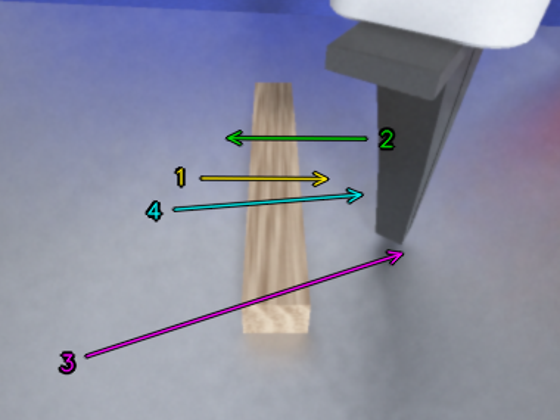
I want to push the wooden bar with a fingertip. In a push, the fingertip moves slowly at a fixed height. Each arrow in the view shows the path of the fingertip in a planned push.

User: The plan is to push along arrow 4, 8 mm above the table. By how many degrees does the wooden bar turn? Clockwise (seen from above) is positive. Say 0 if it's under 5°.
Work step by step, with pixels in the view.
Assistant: The push goes from (174, 209) to (360, 194).
In the view, it goes mostly right.
The center of mass is at (274, 173).
The push's line passes below the center of mass.
Pushing right, below the center of mass, turns it counterclockwise.
Answer: -42
